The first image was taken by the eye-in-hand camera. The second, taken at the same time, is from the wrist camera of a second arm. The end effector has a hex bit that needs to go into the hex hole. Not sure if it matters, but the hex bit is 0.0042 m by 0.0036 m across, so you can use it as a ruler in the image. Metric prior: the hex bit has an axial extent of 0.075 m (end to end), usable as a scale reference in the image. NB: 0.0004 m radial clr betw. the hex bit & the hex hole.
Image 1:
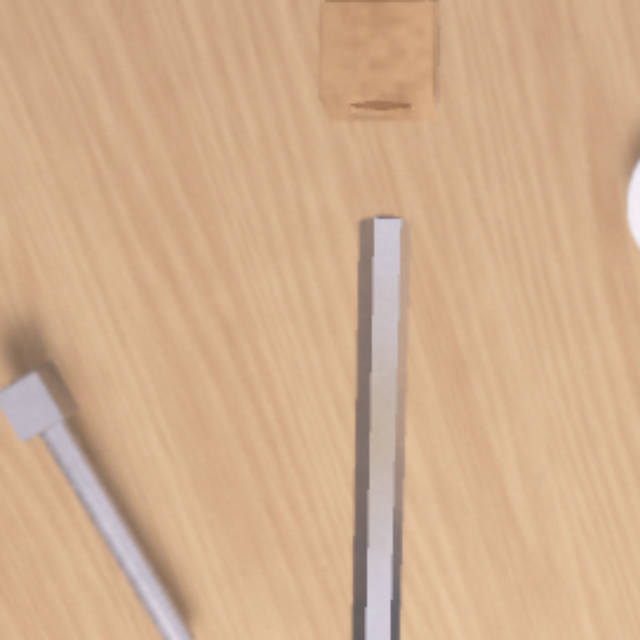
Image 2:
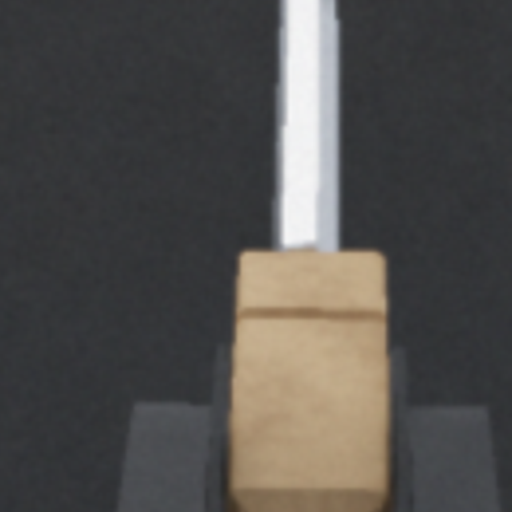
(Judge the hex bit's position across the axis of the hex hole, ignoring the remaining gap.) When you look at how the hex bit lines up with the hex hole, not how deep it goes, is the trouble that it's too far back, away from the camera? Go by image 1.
Yes
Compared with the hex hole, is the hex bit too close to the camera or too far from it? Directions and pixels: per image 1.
Too far
